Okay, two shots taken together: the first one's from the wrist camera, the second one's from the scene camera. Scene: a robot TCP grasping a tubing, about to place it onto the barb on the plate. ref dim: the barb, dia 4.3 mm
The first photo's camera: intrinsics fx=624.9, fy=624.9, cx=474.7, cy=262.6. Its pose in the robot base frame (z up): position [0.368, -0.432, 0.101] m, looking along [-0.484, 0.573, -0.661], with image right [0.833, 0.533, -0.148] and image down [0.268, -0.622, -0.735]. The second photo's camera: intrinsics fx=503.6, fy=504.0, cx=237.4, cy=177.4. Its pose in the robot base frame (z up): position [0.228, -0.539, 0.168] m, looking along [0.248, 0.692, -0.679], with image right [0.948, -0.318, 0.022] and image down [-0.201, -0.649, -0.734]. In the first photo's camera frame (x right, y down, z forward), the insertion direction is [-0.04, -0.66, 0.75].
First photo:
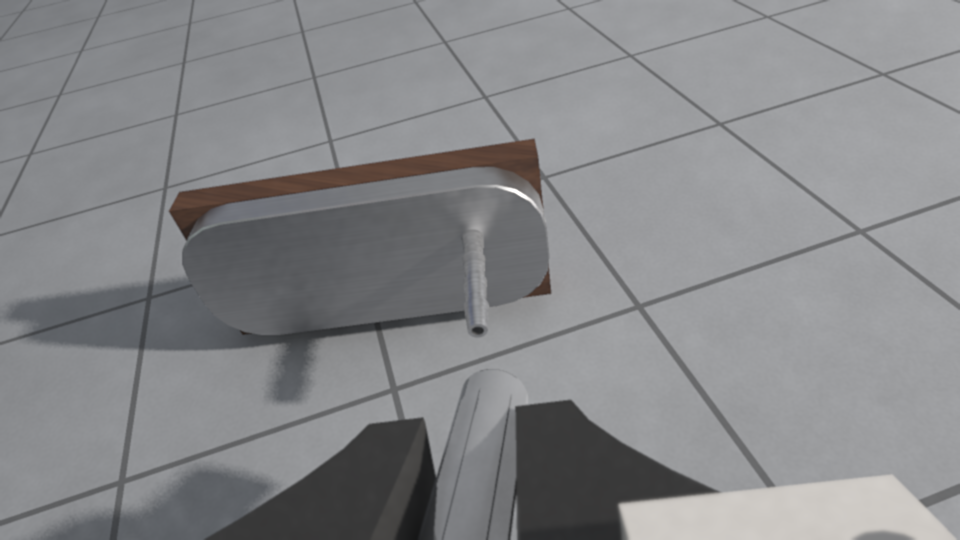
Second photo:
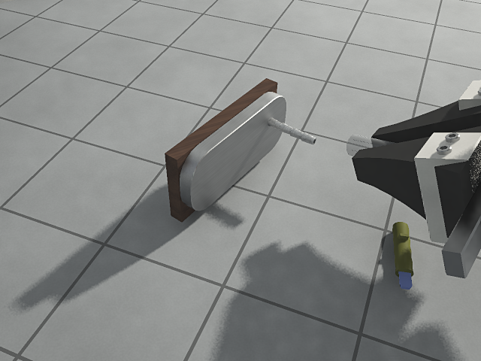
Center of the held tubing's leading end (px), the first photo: [494, 396]
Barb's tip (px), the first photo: [477, 330]
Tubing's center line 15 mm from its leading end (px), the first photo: [478, 472]
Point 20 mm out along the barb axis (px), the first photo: [483, 436]
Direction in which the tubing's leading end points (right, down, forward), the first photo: [0.15, -0.41, 0.90]
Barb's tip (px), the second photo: [314, 141]
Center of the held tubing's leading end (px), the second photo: [352, 144]
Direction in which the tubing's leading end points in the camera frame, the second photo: [-0.67, -0.23, 0.70]
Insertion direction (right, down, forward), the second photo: [-0.80, -0.42, 0.43]
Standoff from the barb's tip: 17.0 mm
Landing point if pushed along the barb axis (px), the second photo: [318, 130]
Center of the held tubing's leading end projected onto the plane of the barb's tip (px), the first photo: [488, 308]
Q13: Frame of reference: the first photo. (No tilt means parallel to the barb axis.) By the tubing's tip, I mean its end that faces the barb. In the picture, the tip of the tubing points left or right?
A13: right
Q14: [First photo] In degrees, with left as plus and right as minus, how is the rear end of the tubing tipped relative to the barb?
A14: +10°
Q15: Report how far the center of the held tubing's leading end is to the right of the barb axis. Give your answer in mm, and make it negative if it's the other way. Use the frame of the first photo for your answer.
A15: 1.9
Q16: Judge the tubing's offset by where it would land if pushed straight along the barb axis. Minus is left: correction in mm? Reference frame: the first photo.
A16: -1.9 mm
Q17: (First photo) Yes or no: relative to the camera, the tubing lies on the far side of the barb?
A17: No
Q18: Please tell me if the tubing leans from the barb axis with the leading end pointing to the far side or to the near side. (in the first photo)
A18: Far side
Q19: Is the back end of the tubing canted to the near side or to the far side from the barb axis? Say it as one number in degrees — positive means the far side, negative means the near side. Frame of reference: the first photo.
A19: -18
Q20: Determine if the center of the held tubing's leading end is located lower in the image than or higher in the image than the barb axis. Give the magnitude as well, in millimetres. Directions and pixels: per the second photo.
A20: 5.4 mm higher
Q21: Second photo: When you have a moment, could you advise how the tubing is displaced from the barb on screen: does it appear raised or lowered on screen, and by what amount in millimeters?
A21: Raised, 5.4 mm
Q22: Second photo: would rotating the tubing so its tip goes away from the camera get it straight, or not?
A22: no
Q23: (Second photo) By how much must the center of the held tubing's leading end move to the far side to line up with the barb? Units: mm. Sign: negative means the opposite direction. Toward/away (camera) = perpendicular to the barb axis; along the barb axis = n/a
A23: 1.3
